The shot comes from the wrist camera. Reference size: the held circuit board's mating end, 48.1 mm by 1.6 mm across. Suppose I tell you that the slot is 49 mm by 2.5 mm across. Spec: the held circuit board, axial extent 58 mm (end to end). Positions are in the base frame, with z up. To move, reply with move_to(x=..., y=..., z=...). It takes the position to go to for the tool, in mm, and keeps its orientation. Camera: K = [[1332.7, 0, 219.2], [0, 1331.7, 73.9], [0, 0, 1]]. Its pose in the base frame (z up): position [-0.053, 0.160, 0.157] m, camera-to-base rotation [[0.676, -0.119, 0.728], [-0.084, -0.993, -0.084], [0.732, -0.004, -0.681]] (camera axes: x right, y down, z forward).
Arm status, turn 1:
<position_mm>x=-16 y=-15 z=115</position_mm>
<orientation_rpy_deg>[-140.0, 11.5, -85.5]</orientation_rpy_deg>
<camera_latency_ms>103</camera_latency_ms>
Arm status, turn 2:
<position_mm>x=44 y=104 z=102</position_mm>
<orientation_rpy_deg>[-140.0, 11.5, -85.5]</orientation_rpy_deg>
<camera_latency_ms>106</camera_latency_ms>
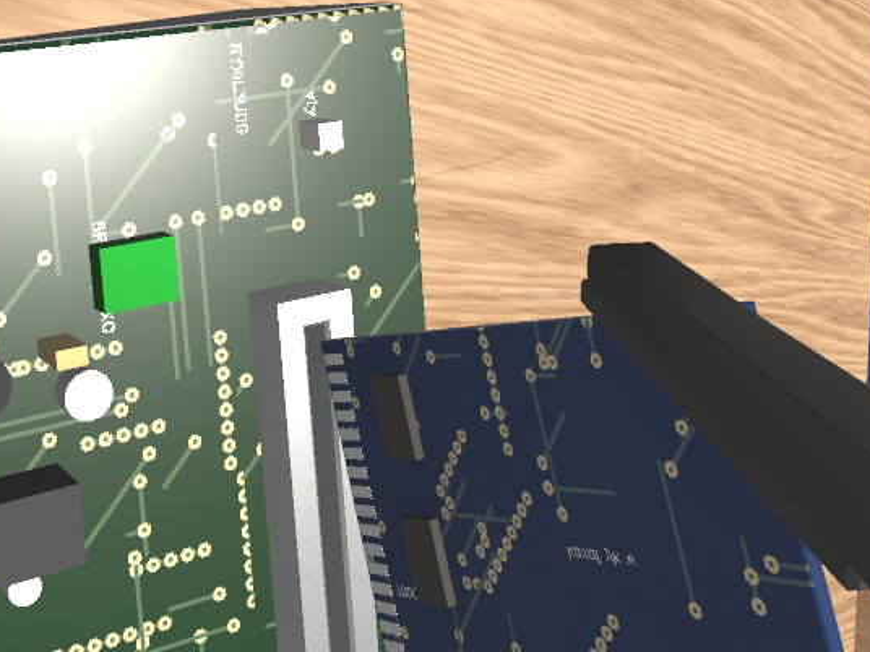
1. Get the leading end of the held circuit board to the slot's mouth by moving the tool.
move_to(x=46, y=104, z=95)
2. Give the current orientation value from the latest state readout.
[-140.0, 11.5, -85.5]
